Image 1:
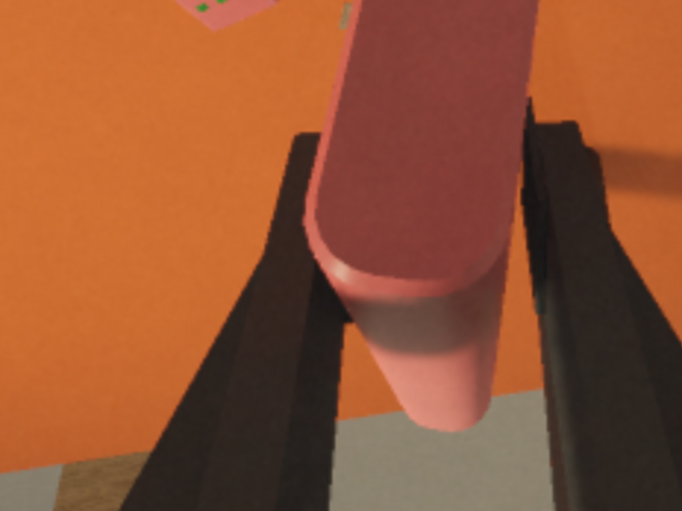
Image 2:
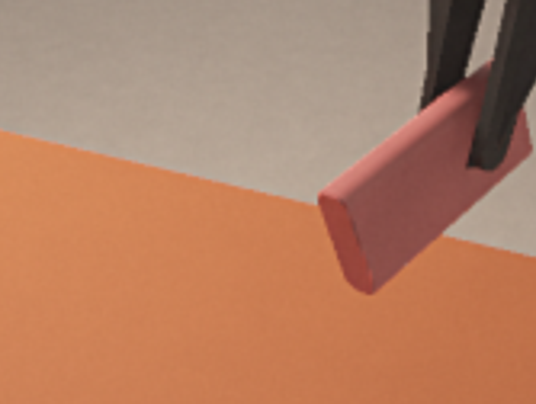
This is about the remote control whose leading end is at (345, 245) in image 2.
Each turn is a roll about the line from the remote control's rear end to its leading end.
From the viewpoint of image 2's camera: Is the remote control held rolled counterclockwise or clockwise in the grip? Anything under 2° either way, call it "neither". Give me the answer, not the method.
counterclockwise
